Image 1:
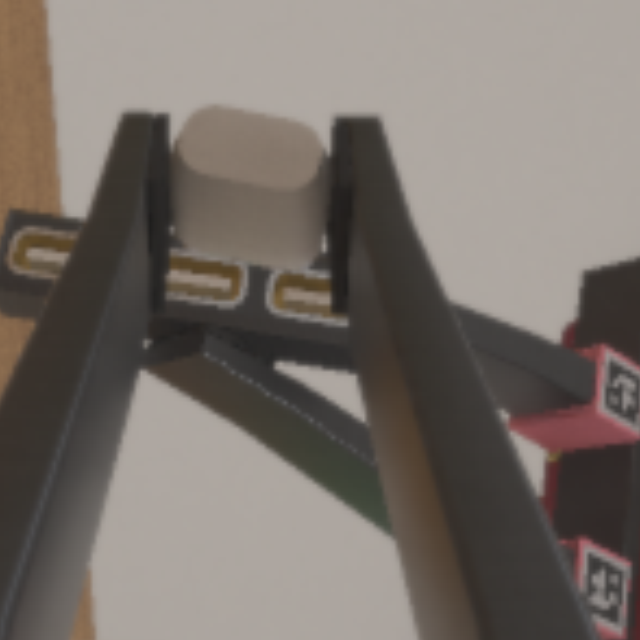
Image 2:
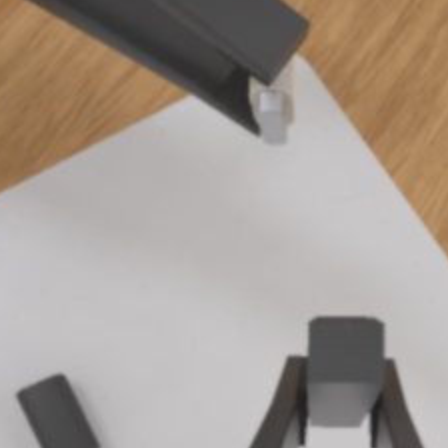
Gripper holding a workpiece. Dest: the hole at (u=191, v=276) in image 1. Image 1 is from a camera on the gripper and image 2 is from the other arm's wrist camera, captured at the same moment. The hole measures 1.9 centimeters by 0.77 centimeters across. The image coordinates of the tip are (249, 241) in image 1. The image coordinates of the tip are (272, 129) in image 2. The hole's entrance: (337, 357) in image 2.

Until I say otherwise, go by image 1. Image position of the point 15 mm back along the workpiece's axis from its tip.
(249, 194)
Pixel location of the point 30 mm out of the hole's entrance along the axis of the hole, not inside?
(177, 204)
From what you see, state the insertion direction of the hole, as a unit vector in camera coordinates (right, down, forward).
[0.05, 0.49, 0.87]
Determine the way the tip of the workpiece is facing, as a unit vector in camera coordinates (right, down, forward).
[0.00, 0.48, 0.88]
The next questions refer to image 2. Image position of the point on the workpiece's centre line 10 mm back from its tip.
(273, 97)
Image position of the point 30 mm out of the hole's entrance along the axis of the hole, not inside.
(337, 260)
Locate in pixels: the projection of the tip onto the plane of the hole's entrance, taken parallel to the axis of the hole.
(265, 341)
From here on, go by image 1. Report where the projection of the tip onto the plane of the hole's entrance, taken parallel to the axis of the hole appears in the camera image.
(265, 389)
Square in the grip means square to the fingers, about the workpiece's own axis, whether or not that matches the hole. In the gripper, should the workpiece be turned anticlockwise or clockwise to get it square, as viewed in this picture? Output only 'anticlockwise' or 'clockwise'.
anticlockwise
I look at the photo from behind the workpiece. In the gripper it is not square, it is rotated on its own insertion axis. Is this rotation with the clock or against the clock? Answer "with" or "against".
with
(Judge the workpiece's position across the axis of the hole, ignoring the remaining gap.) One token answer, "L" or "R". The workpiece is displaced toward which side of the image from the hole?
R
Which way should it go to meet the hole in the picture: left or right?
Left
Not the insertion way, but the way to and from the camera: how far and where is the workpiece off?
24.2 mm too close to the camera
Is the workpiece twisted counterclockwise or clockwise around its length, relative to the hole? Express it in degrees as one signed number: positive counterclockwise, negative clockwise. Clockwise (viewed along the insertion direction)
-2.0
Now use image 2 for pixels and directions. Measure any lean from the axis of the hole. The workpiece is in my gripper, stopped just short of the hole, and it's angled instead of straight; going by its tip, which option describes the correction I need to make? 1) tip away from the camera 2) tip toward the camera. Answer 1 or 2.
2
